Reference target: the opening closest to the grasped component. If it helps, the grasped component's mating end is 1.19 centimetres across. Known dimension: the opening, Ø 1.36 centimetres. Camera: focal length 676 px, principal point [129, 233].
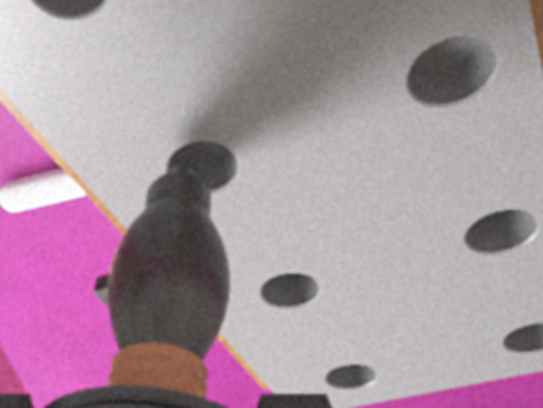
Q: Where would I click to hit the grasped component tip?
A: [181, 176]

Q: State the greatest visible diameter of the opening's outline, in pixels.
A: 70 px

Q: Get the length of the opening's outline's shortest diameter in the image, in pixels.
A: 50 px

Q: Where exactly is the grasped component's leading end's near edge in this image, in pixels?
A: [181, 166]

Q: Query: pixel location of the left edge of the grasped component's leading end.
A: [167, 176]

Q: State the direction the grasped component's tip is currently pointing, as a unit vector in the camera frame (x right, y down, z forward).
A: [0.13, -0.73, 0.67]

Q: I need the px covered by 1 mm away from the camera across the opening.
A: 3.7

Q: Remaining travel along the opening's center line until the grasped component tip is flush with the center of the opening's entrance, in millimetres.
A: 4.8 mm

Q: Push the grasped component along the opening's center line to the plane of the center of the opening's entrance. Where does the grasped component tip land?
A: [181, 159]

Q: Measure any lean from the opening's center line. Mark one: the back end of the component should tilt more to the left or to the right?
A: right

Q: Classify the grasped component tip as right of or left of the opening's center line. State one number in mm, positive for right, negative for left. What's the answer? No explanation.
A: -4.1

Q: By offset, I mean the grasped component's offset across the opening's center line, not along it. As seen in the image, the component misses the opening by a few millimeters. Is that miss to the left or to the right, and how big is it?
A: To the left, 4.1 mm

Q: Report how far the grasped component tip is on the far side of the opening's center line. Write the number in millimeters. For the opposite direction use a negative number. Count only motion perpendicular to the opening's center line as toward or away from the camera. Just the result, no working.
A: -2.5

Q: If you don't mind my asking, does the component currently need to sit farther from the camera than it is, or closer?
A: farther

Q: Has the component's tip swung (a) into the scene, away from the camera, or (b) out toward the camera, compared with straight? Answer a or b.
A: a

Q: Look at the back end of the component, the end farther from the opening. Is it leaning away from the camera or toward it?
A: Toward it
